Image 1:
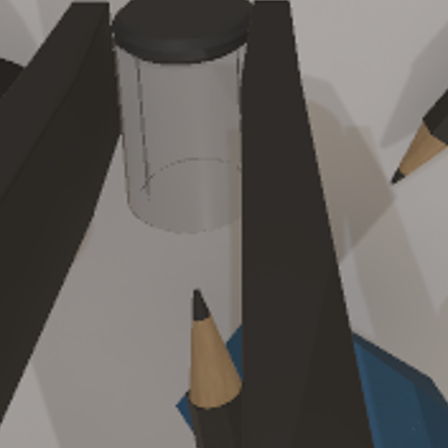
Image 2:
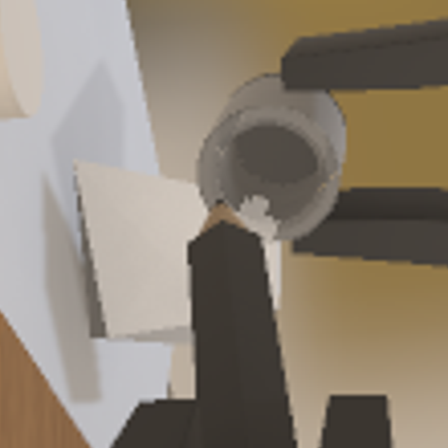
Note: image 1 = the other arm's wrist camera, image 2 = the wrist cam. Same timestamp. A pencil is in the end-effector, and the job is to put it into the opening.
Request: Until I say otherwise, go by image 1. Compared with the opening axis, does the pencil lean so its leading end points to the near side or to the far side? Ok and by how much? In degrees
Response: Far side, 9°

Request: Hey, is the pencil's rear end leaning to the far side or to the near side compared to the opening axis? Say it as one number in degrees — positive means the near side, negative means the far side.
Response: 9

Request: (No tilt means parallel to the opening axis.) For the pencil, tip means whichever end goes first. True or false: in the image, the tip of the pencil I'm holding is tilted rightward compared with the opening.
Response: False

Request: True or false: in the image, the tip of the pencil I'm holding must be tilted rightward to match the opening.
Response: True

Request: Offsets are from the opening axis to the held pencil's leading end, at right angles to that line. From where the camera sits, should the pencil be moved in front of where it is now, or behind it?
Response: in front

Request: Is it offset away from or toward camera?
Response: Away

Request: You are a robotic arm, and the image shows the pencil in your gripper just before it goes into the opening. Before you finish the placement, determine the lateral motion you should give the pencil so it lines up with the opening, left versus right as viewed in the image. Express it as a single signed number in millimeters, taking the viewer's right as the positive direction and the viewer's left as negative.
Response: +0.9 mm

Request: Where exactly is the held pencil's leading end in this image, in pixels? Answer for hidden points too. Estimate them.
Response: [196, 290]

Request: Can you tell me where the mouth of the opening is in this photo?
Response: [196, 191]

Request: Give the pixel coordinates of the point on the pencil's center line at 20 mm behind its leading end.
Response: [218, 404]

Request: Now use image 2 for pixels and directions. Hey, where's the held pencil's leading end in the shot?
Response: [219, 202]

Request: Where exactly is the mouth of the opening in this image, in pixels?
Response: [268, 175]

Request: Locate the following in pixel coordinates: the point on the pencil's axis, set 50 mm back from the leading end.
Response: [242, 395]

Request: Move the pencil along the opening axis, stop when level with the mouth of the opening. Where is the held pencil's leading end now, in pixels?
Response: [236, 165]

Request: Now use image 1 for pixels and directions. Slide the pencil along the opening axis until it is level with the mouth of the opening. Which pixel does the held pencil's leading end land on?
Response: [188, 174]
